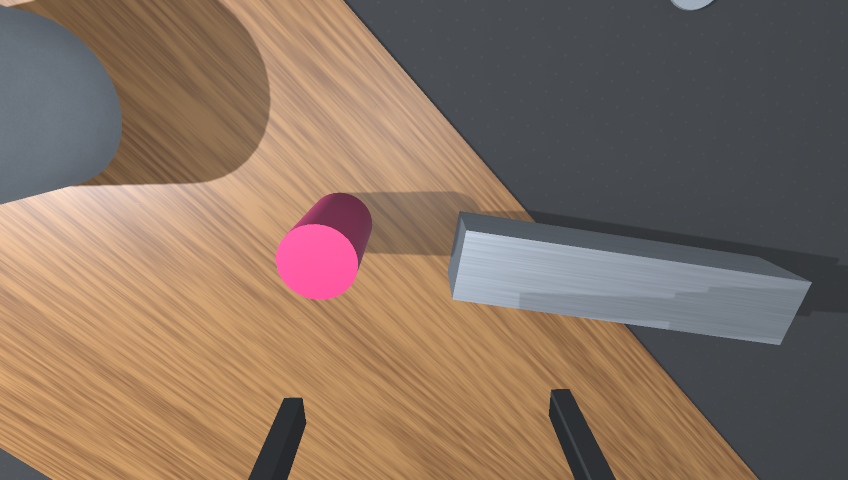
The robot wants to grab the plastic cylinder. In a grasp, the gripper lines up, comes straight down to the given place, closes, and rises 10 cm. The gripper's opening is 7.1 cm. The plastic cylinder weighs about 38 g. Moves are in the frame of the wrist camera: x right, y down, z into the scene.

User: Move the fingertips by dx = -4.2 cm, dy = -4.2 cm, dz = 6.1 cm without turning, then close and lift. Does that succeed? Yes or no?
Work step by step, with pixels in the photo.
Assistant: Open fingertips: (248, 256) and (411, 251)
Their height above the table: 3.4 cm
Way in: clear.
The fingers overlap it by 2.0 cm from their tips.
Width at the pads: 3.1 cm
Once gripped, the pads press on it head-on.
Weight: about 38 g
Center of mass: (330, 240), 0.4 cm horizontally from the middle of where it's gripped
The pads can hold that.
Answer: Yes

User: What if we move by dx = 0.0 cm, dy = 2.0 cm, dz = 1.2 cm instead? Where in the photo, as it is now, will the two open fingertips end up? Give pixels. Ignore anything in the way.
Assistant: (315, 456) and (537, 449)

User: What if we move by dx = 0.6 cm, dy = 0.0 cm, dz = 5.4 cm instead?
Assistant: (354, 357) and (524, 352)

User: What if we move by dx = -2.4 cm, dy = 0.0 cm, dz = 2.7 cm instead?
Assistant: (259, 378) and (459, 372)

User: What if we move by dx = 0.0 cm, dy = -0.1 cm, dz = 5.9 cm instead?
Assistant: (344, 350) and (508, 345)
